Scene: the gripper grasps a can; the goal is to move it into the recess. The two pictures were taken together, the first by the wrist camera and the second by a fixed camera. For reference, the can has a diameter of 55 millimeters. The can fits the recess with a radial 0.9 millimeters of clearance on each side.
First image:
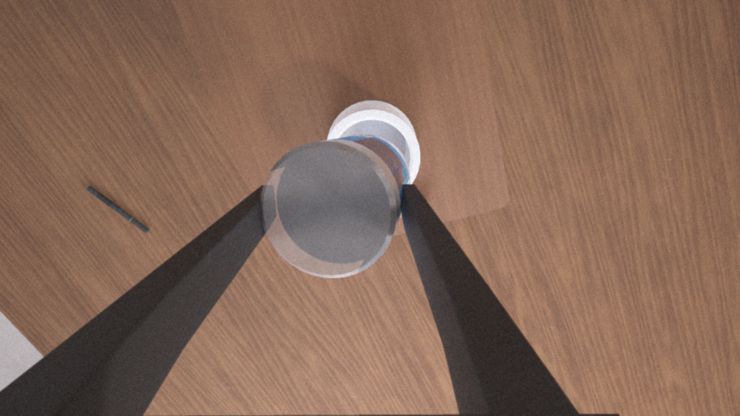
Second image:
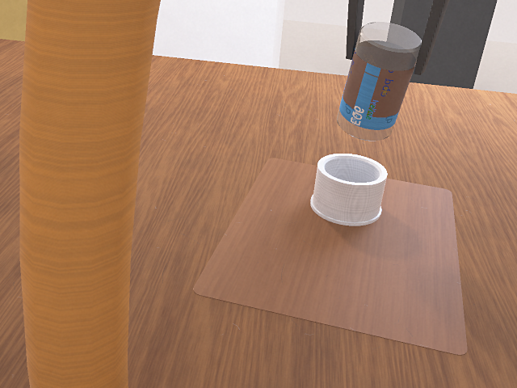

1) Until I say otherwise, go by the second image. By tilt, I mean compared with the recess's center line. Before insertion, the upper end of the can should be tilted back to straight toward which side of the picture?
Left

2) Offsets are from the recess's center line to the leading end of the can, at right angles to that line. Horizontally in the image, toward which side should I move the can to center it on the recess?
The left.

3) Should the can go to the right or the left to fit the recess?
It should go to the left.

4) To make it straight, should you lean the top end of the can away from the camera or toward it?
away

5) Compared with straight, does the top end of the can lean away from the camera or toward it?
toward
